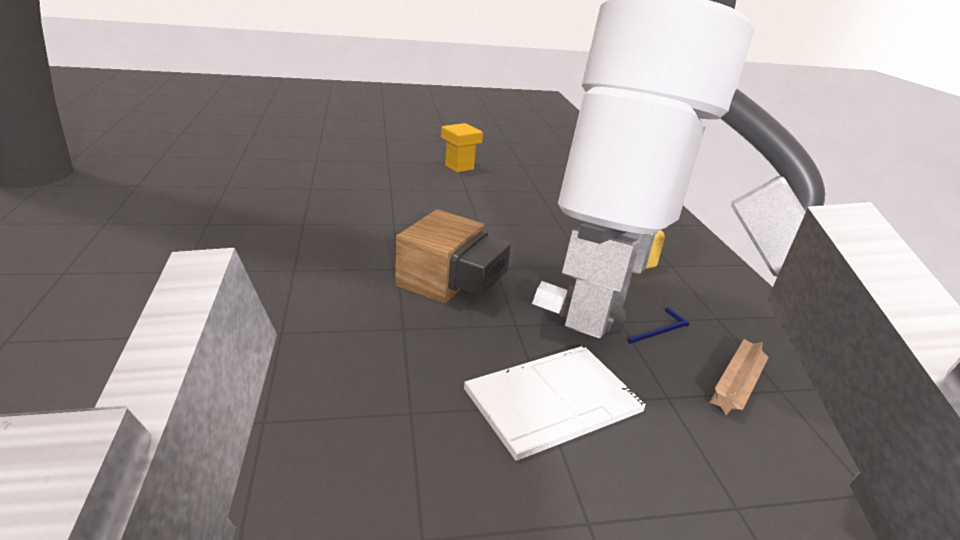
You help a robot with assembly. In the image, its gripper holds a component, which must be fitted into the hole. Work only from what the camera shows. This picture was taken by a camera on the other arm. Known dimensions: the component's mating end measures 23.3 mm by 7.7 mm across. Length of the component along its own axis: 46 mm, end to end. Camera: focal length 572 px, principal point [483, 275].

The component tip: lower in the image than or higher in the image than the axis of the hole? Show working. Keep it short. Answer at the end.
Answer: Tip at [537, 291], hole at [496, 269]
Gap along the axis ≈ 27.9 mm
Pushed straight in, it lands at [490, 275]
Its miss has a component of 7.3 px down in the image
Scale that way ≈ 1.82 px/mm
Offset = 7.3 / 1.82 = 4.0 mm
=> lower

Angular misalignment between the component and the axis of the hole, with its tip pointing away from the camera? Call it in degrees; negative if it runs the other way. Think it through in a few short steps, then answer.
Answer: If it were straight, the component would be seen about 75° from end-on
It's seen about 87° from end-on
Its rear end leans 87 - 75 = 12° farther from the camera, so its tip points closer to the camera
=> -12

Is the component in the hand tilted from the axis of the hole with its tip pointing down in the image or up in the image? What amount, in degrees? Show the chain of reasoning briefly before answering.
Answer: Tip at [537, 291]
30 mm back along its center line: [592, 310]
If it were straight, that would be at [591, 309]
The difference has a component of 1.1 px down in the image
At about 1.94 px/mm, that's 1.1 / 1.94 = 0.6 mm
Its rear end leans asin(0.6 / 30) = 1° that way, so its tip points up in the image
=> up, 1°

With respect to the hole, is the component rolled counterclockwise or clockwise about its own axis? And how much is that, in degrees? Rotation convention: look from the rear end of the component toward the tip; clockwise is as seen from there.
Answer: clockwise, 18°

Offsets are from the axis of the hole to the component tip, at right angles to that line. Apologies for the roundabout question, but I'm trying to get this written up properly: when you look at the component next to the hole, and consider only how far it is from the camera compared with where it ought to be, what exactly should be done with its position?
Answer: Move it farther from the camera

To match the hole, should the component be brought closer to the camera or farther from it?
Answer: Farther

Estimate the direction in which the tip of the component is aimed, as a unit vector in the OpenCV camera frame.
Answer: [-0.93, -0.34, 0.14]

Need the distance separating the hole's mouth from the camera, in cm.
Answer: 31.7 cm
